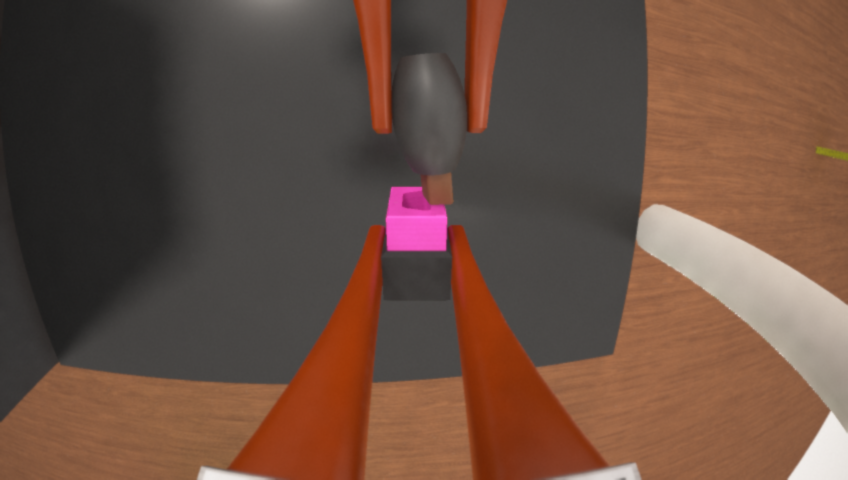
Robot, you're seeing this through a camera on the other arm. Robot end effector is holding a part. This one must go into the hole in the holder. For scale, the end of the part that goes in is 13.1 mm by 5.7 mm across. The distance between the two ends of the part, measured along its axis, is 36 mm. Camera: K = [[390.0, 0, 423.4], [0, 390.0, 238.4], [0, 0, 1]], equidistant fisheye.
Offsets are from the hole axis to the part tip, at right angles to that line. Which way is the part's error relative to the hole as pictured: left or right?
Right
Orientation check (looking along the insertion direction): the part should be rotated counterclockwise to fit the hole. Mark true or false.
False
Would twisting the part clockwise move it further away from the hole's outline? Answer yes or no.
No
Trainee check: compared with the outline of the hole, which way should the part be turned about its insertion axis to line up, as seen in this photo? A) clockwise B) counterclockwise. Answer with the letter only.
A
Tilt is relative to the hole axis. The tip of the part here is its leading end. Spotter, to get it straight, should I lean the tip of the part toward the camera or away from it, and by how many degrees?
Away from the camera, 3°
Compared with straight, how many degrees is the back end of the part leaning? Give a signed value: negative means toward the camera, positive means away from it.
+3°
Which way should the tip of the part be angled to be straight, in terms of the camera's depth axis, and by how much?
Away from the camera, 3°
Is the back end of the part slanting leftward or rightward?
It slants leftward.
